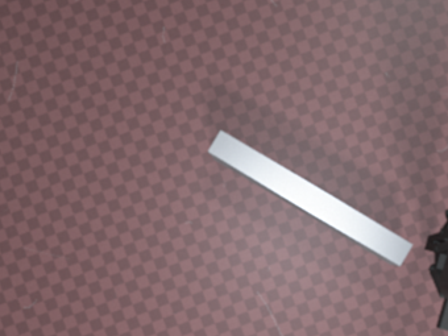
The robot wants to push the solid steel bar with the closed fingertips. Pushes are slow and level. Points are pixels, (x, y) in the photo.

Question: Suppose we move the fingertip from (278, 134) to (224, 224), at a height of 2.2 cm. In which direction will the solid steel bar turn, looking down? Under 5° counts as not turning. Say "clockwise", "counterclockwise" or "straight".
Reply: counterclockwise
